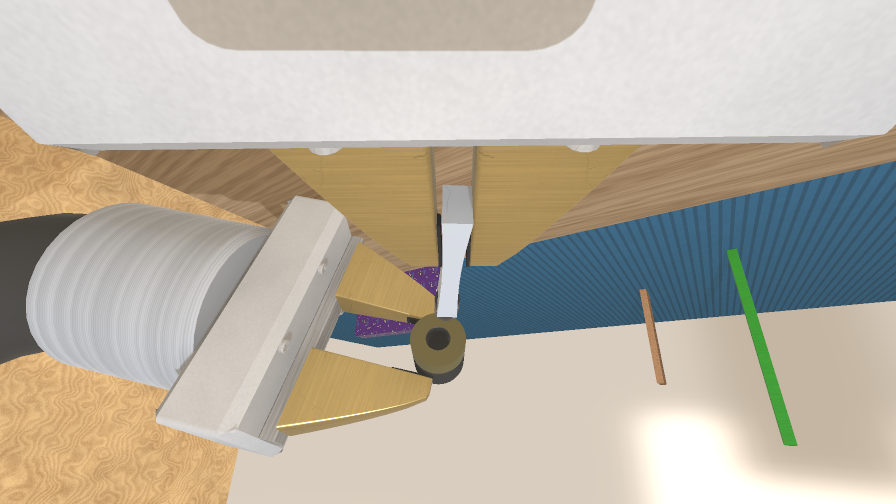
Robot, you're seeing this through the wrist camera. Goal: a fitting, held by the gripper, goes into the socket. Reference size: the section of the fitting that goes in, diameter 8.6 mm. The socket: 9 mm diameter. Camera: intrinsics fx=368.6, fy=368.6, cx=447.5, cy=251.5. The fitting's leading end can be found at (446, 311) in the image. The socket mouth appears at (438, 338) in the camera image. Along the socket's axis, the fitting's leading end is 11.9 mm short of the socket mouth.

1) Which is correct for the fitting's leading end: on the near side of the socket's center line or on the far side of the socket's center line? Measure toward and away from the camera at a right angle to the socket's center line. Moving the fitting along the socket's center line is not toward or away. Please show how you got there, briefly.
Tip at (446, 311), socket at (438, 338)
Gap along the axis ≈ 11.9 mm
Pushed straight in, it lands at (446, 324)
Its miss has a component of 13.4 px to the far side
Scale that way ≈ 2.44 px/mm
Offset = 13.4 / 2.44 = 5.5 mm
=> Far side

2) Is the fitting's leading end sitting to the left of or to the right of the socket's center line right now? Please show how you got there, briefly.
Tip at (446, 311), socket at (438, 338)
Gap along the axis ≈ 11.9 mm
Pushed straight in, it lands at (446, 324)
Its miss has a component of 8.2 px right
Scale that way ≈ 2.59 px/mm
Offset = 8.2 / 2.59 = 3.2 mm
=> Right

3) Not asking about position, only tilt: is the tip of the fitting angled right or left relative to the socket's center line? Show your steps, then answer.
Tip at (446, 311)
50 mm back along its center line: (454, 232)
If it were straight, that would be at (445, 222)
The difference has a component of 8.1 px right
At about 3.98 px/mm, that's 8.1 / 3.98 = 2.0 mm
Its back end leans asin(2.0 / 50) = 2° that way, so its tip points left
=> Left

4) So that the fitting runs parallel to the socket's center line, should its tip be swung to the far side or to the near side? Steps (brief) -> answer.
If it were straight, the fitting would be seen about 26° from end-on
It's seen about 23° from end-on
Its back end leans 26 - 23 = 3° to the near side, so its tip points to the far side
=> Near side
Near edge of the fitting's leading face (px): (446, 320)
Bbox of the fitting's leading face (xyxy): [435, 301, 456, 320]
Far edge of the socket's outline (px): (437, 327)
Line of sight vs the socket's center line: 22 degrees
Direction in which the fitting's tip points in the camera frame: [-0.05, 0.53, 0.85]
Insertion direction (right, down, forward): [0.00, 0.58, 0.82]
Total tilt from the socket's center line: 4 degrees
